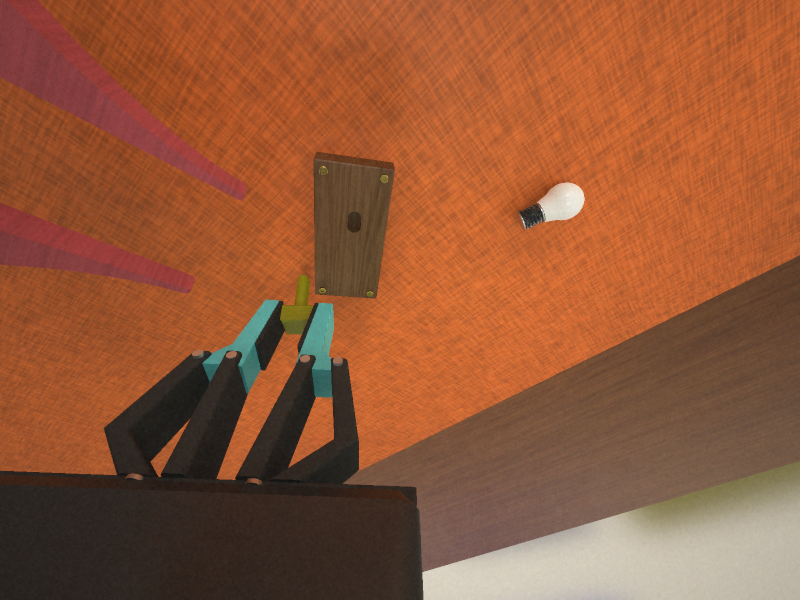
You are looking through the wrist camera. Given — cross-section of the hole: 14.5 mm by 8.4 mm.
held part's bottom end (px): [304, 280]
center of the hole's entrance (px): [354, 222]
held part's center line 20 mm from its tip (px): [301, 305]
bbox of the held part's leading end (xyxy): [299, 274, 308, 284]
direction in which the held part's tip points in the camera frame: [-0.07, -0.83, 0.55]
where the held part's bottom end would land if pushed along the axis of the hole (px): [307, 268]
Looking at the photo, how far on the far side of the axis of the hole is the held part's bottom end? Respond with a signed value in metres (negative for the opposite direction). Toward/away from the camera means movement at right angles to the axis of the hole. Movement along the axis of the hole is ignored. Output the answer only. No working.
0.0417
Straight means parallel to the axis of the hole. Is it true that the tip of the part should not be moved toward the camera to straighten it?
Yes
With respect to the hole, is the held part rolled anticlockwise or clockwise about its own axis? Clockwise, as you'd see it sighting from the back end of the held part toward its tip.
anticlockwise
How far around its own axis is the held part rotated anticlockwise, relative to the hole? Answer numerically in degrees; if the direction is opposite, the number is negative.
5
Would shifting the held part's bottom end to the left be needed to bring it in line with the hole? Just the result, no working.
no
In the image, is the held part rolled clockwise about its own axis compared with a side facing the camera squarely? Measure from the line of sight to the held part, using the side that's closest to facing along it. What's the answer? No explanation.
no
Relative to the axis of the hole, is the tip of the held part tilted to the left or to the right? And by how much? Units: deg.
4° left
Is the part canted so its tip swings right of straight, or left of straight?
Left
